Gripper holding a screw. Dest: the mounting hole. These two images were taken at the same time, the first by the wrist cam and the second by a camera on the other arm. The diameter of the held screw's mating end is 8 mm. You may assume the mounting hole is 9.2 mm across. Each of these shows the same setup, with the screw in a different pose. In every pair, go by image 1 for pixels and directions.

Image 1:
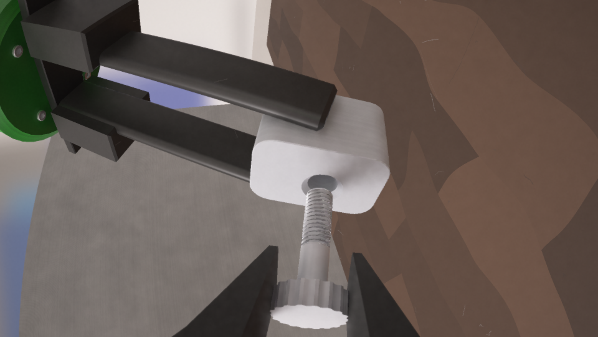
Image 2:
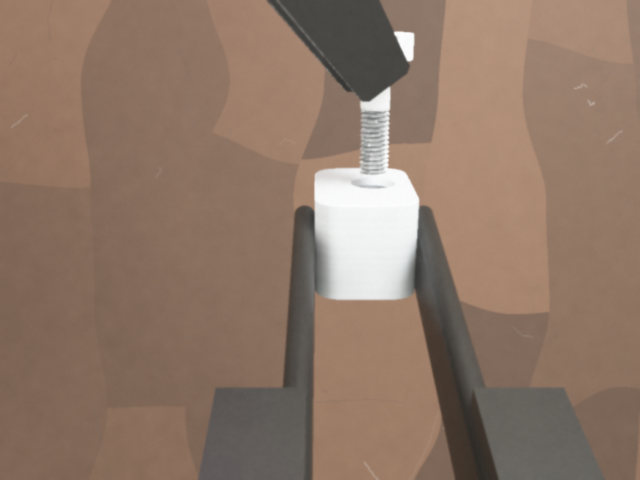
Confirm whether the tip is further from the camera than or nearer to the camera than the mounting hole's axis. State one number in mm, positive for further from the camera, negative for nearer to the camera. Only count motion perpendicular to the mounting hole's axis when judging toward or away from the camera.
0
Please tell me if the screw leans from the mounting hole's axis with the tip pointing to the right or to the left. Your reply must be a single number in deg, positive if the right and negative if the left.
0

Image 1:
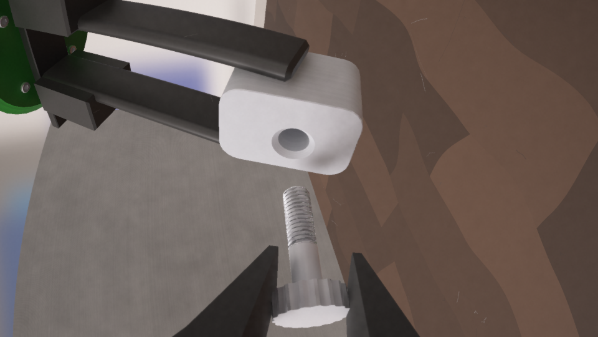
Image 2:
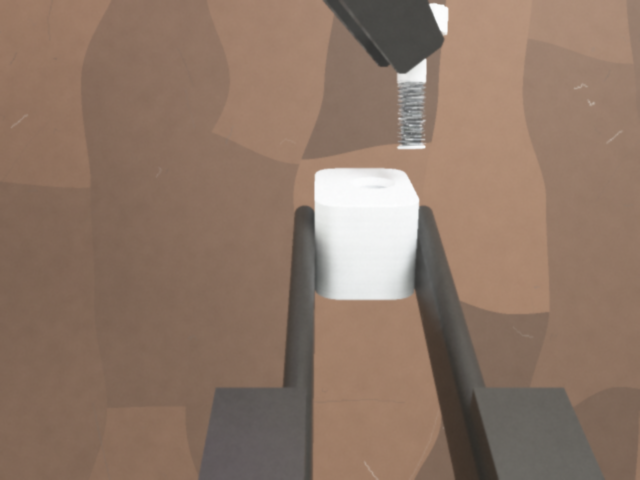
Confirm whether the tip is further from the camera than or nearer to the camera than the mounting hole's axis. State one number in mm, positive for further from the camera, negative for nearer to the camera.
11
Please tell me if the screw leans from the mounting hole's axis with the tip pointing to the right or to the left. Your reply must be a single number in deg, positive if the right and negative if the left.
-12

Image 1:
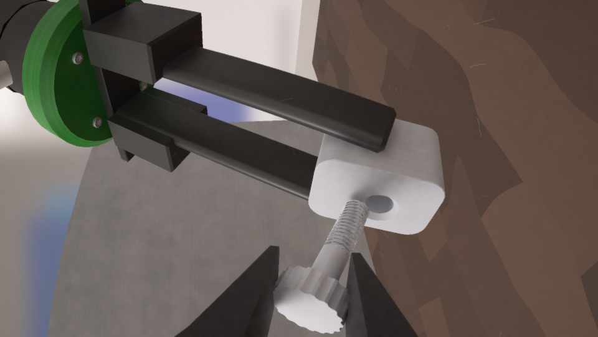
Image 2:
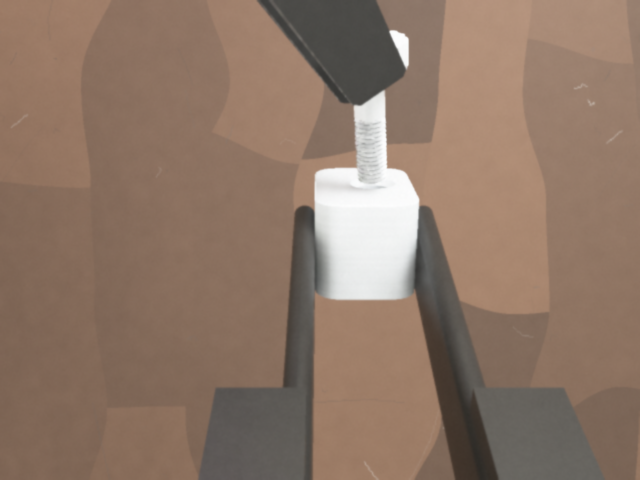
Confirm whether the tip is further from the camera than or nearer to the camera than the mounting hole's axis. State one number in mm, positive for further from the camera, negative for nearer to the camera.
-2
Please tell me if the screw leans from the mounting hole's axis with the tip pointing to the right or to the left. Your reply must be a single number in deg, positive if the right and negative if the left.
13
